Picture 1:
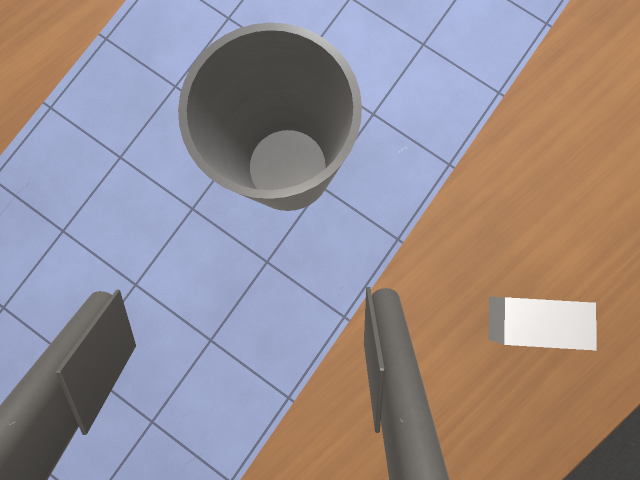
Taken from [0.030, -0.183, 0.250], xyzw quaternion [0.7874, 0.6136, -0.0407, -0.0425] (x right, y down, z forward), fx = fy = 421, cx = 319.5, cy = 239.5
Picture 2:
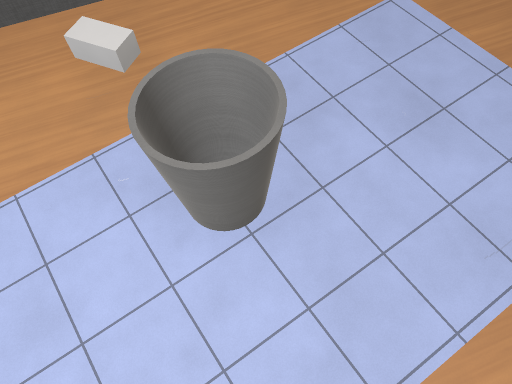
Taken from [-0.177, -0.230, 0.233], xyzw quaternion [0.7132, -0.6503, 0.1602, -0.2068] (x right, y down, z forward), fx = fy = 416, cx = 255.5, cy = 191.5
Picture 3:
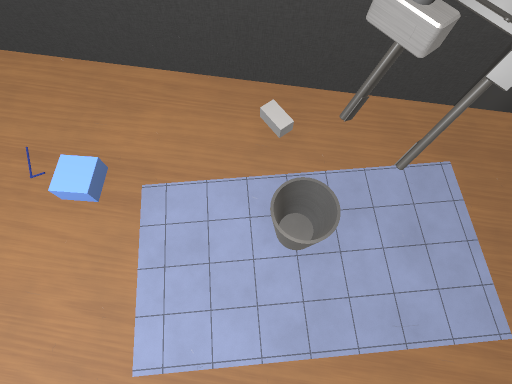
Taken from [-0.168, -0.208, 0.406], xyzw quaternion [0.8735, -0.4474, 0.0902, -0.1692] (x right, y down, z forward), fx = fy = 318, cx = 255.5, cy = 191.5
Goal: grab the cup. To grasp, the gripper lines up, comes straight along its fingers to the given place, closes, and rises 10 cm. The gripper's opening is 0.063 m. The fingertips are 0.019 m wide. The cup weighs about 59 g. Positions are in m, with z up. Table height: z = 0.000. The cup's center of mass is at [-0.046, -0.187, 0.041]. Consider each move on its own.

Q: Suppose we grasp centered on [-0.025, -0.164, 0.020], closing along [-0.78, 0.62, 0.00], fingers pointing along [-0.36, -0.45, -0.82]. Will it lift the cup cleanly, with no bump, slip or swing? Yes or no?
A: No

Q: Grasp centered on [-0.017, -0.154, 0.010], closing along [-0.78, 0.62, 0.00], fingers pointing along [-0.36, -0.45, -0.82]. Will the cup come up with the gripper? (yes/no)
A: no
